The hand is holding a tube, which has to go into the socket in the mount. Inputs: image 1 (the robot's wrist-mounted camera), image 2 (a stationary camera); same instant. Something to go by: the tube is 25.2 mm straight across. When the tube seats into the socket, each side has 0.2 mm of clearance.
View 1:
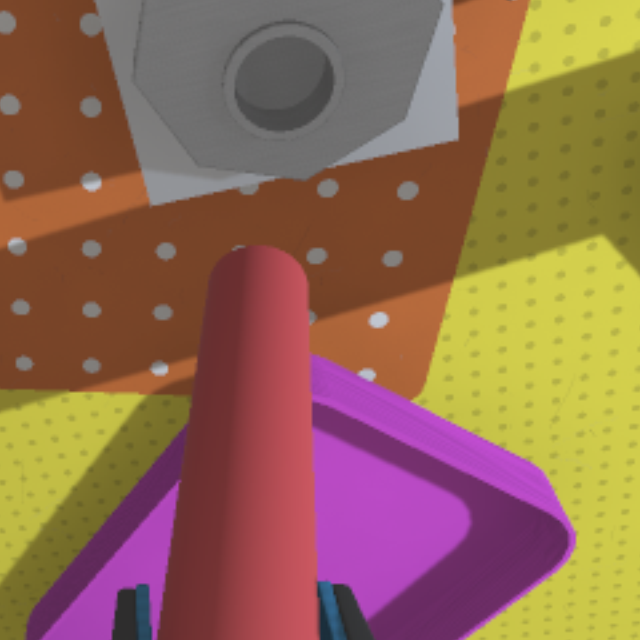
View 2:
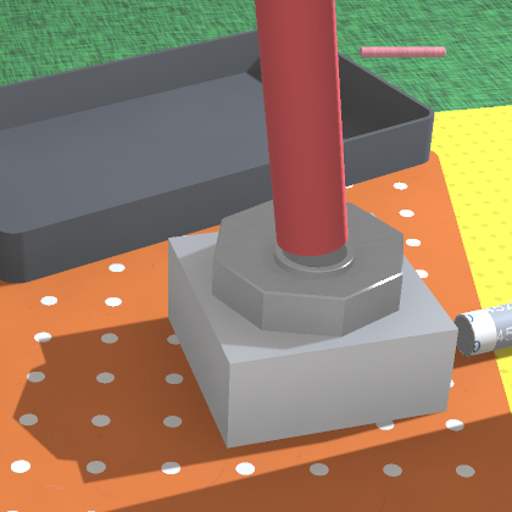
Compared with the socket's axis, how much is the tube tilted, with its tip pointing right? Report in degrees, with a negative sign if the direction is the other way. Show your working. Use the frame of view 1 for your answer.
Tip at (257, 287)
50 mm back along its center line: (250, 416)
If it were straight, that would be at (280, 419)
The difference has a component of 28.2 px left
At about 4.84 px/mm, that's 28.2 / 4.84 = 5.8 mm
Its rear end leans asin(5.8 / 50) = 7° that way, so its tip points right
Final answer: 7
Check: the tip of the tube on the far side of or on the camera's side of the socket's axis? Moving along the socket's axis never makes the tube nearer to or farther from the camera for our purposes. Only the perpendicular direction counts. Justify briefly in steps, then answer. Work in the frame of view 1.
View 1: tip at (257, 287), socket at (284, 85)
View 2: tip at (312, 237), socket at (314, 249)
Let g be the gap along the axis, d the offset away from view 1's camera, and s the offset to the right in view 1
s ≈ -18.4 mm
In view 1 it looks 45.4 mm out along the axis: 0.37 g + 0.92 d + 0.1 s = 45.4
In view 2 it looks 4.3 mm out along the axis: 0.85 g - 0.47 d + 0.21 s = 4.3
Solving: g = 31.1 mm, d = 38.8 mm
Final answer: far side
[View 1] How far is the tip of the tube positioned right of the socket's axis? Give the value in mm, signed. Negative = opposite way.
-18.4
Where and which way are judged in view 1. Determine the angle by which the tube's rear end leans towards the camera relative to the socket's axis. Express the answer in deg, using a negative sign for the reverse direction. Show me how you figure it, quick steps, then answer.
Tip at (257, 287)
50 mm back along its center line: (250, 416)
If it were straight, that would be at (280, 419)
The difference has a component of 8.0 px towards the camera
At about 3.63 px/mm, that's 8.0 / 3.63 = 2.2 mm
Its rear end leans asin(2.2 / 50) = 3° that way, so its tip points away from the camera
Final answer: 3
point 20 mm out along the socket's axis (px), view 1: (294, 115)
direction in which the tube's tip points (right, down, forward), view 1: [0.17, -0.54, 0.82]
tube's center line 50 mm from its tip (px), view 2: (302, 107)
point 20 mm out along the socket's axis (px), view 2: (317, 204)
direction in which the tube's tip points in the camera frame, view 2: [0.07, 0.82, 0.57]
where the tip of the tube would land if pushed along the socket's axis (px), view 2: (306, 310)
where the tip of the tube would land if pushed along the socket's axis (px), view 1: (247, 228)
